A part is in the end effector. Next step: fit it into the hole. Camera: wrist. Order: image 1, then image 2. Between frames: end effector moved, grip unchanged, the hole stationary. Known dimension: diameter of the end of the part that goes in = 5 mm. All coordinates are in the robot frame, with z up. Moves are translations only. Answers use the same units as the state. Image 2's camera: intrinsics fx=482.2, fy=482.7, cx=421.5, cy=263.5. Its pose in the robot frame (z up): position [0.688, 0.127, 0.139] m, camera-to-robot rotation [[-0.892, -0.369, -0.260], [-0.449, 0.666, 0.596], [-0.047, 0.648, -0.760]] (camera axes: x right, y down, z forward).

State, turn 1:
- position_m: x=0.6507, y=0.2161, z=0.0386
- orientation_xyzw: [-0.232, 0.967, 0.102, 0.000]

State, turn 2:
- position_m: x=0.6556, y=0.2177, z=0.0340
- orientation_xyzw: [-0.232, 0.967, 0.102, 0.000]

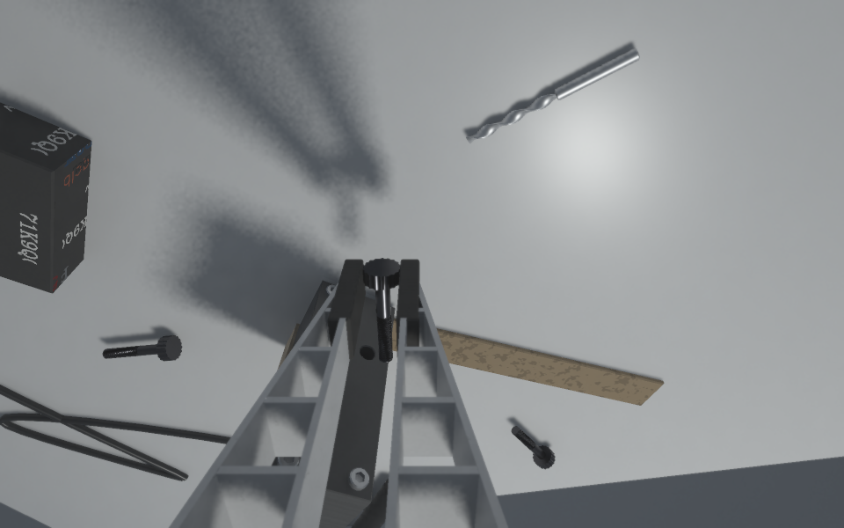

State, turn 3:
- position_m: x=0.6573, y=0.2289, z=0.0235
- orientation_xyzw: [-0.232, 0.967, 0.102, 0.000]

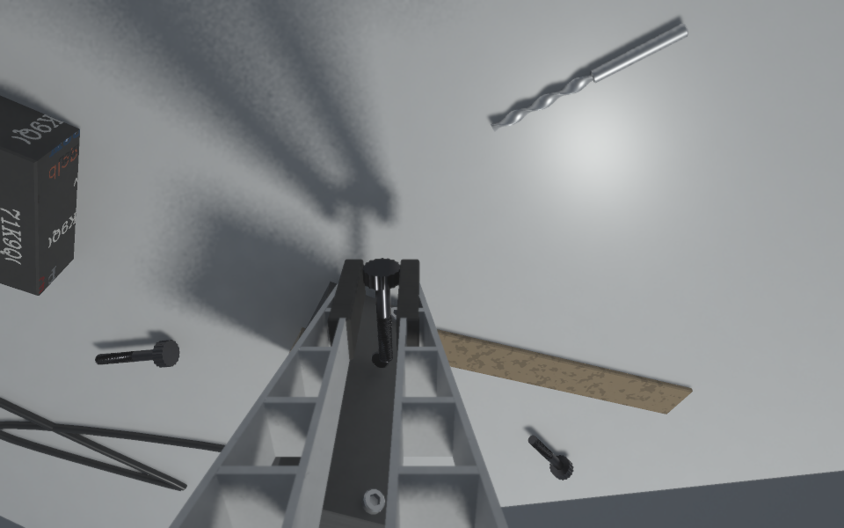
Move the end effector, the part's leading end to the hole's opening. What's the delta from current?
x=0.0005, y=0.0047, z=-0.0024
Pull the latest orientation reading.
[-0.232, 0.967, 0.102, 0.000]
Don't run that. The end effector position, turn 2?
x=0.6556, y=0.2177, z=0.0340
